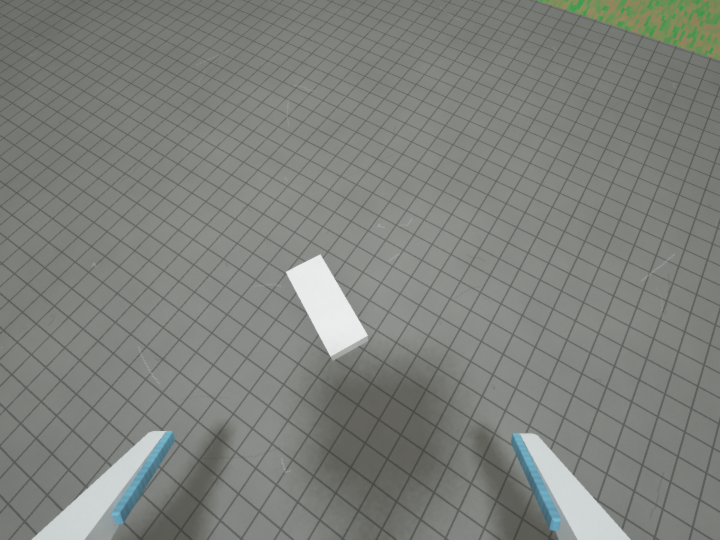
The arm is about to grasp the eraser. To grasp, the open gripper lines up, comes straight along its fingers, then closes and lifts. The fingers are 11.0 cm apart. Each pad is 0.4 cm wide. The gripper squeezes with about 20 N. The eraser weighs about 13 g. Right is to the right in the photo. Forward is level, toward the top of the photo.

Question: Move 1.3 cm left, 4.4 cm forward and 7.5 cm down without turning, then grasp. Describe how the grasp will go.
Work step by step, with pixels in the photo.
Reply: Open fingertips: (230, 351) and (427, 351)
Their height above the table: 0.7 cm
Way in: clear.
The fingers overlap it by 0.7 cm from their tips.
They only catch its edge, so the first finger pushes it aside.
Answer: A finger catches its edge, and pushes it aside.

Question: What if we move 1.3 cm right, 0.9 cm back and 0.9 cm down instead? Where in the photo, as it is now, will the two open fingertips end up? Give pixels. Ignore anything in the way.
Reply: (221, 464) and (546, 467)

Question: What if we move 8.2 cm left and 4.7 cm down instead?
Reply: (45, 436) and (288, 438)
